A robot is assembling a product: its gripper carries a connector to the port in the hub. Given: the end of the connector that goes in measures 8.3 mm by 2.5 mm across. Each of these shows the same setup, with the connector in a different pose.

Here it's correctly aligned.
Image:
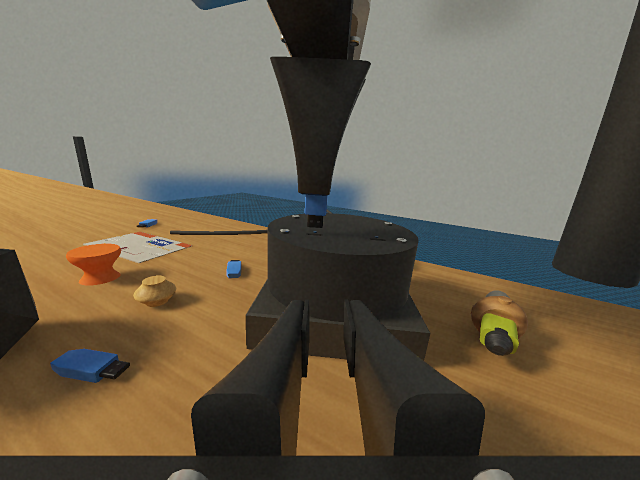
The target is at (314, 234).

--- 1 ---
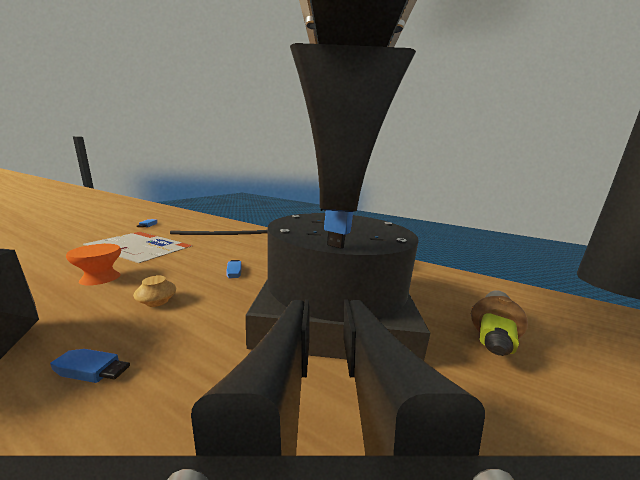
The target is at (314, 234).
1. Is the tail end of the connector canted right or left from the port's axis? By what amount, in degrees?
Right, 2°

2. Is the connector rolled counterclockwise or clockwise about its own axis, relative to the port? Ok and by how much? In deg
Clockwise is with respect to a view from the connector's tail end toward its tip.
Clockwise, 25°

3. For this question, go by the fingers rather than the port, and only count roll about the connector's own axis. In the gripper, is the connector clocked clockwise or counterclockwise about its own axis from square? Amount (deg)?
Clockwise, 25°

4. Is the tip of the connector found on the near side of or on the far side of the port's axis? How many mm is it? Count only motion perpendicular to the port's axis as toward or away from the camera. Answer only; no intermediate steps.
Near side, 21 mm

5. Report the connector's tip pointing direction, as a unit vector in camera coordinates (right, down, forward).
[-0.10, 0.96, 0.25]

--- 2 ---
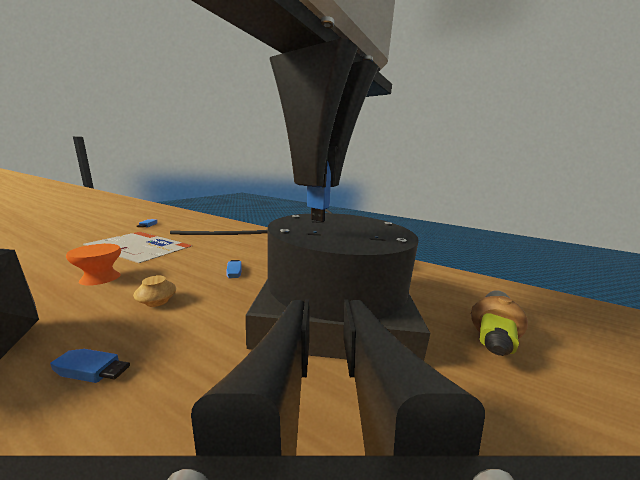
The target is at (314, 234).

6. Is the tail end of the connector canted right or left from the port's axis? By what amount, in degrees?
Left, 2°

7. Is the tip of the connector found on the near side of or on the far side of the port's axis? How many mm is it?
0 mm

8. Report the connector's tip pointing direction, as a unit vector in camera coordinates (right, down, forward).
[-0.03, 0.94, 0.35]

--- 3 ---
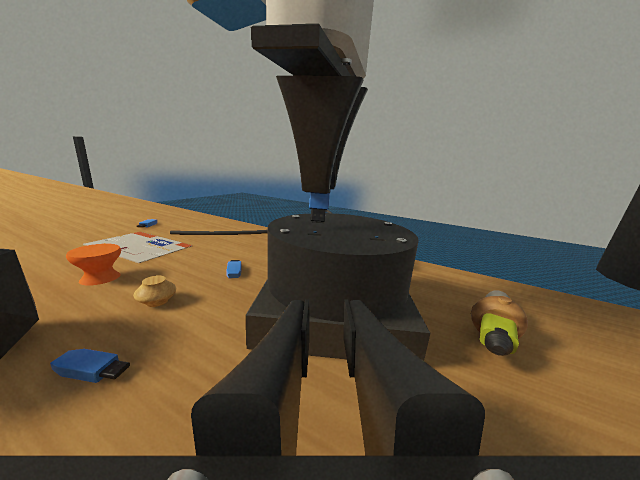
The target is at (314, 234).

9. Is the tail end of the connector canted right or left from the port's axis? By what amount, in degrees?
Right, 2°

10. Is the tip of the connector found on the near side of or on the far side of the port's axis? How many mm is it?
Far side, 12 mm

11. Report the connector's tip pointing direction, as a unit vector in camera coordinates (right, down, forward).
[-0.09, 1.00, -0.04]

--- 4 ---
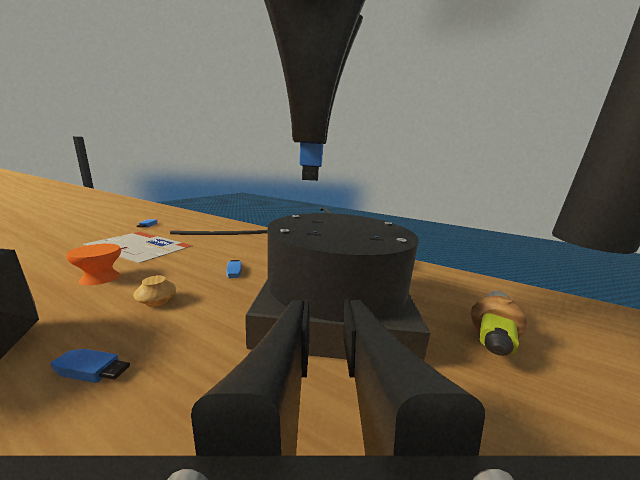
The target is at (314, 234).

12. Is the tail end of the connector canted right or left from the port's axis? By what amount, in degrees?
0°

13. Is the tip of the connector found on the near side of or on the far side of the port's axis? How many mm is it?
Far side, 2 mm

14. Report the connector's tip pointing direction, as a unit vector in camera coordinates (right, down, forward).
[-0.07, 0.98, 0.20]

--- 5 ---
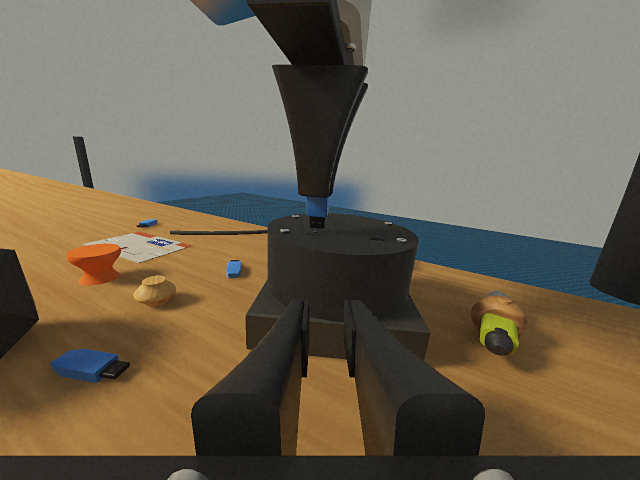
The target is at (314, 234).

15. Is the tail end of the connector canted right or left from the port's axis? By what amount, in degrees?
Left, 2°

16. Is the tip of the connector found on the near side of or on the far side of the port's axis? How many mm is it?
Far side, 4 mm

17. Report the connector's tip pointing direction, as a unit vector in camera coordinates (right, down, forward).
[-0.03, 0.93, 0.38]

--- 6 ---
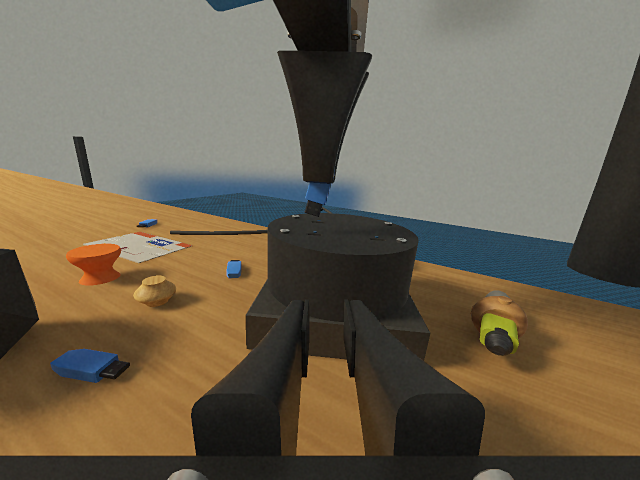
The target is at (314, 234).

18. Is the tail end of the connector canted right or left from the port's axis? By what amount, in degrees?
Right, 13°

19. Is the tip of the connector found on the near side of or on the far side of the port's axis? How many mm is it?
Far side, 4 mm

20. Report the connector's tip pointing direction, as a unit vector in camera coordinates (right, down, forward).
[-0.28, 0.95, 0.11]

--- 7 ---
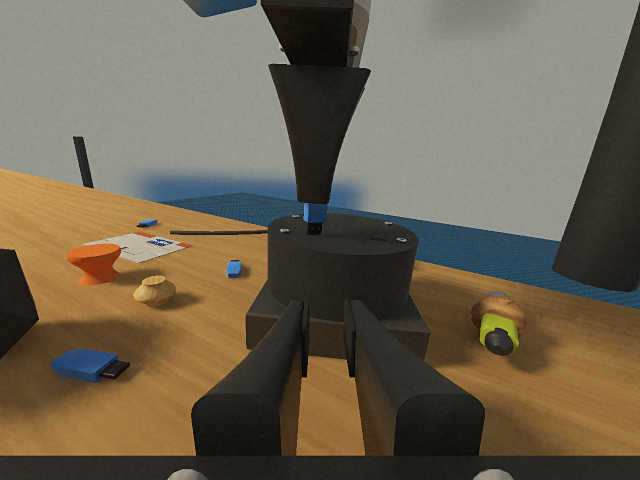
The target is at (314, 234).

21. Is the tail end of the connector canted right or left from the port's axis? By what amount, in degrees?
0°

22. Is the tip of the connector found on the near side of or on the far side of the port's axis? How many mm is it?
Near side, 1 mm

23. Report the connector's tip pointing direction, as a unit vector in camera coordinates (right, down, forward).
[-0.06, 0.95, 0.30]
